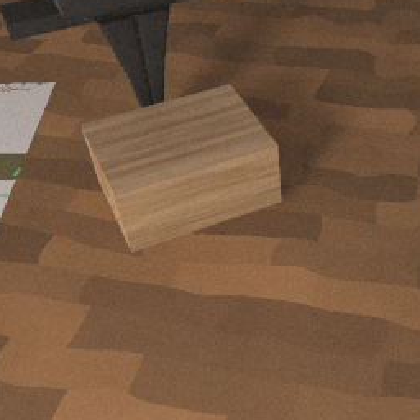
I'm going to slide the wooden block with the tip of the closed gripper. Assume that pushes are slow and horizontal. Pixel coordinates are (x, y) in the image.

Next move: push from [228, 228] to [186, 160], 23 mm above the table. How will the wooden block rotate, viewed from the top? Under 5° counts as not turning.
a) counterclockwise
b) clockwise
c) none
c
